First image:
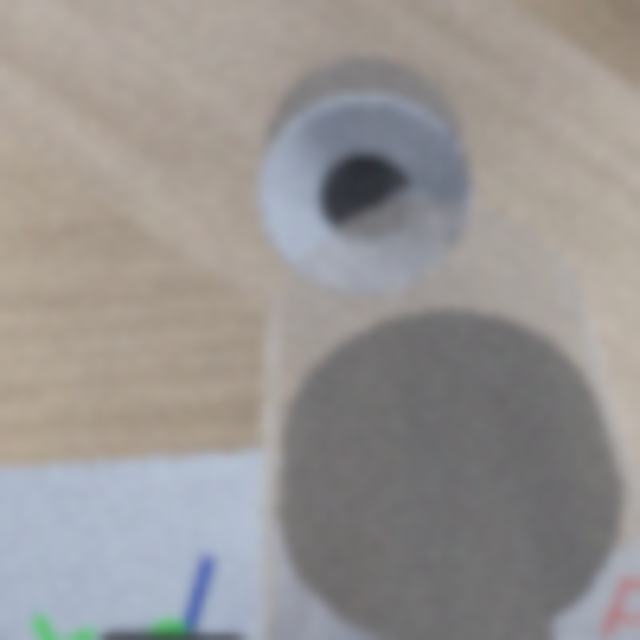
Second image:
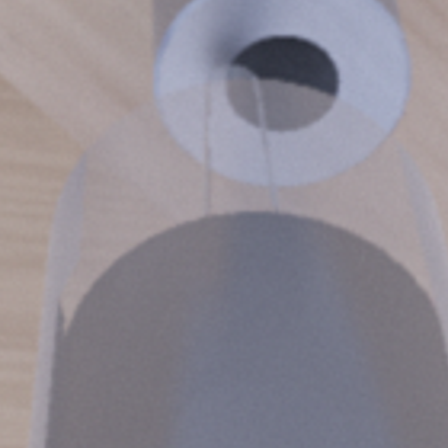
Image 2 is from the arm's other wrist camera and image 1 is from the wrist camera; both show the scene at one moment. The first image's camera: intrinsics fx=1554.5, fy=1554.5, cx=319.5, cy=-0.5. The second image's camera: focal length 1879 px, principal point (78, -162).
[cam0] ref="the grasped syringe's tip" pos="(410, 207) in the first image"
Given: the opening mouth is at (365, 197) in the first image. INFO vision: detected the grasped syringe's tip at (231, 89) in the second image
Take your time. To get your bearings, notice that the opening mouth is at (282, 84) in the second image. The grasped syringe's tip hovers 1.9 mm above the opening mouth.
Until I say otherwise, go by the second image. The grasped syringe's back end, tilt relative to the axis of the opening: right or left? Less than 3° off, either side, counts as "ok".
ok
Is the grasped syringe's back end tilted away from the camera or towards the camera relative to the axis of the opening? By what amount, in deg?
Towards, 6°
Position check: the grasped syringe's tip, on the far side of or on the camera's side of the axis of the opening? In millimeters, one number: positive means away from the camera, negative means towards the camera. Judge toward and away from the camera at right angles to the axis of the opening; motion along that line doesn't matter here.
-1.1
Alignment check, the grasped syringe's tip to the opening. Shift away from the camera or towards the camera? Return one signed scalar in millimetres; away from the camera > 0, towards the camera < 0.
1.1
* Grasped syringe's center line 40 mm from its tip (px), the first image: (451, 516)
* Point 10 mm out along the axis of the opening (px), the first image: (366, 245)
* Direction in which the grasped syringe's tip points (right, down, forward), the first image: [-0.01, -0.34, 0.94]
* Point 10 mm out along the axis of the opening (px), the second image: (292, 166)
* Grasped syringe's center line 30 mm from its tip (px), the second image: (251, 343)
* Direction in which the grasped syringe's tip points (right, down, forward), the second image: [0.04, -0.34, 0.94]
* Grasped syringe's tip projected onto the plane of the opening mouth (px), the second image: (230, 75)
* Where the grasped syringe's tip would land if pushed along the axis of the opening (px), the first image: (409, 198)
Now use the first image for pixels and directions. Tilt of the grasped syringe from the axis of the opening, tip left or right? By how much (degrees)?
Left, 1°
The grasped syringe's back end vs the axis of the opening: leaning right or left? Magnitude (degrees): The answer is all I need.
Right, 1°
